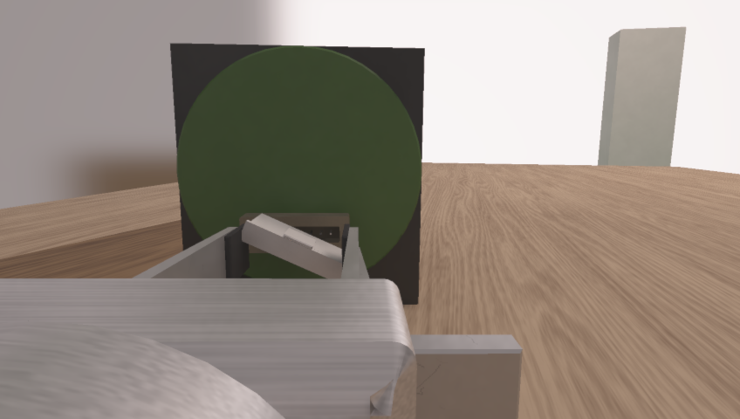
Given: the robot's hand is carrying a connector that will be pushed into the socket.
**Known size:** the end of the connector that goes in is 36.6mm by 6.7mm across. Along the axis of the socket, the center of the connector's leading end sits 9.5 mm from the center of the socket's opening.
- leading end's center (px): (301,239)
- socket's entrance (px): (295,234)
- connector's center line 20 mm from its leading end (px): (293,252)
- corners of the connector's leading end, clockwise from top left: (261,212), (346,251), (339,265), (254,228)
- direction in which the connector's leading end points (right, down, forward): [-0.02, -0.15, 0.99]
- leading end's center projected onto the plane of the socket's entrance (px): (303,234)
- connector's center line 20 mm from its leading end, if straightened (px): (295,252)
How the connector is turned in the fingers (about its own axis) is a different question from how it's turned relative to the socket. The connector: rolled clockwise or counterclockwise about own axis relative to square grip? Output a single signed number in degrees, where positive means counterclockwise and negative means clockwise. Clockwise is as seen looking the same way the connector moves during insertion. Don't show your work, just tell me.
-25
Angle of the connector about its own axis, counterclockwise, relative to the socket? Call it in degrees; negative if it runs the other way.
-25
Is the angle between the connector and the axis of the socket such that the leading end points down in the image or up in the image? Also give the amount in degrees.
0 deg
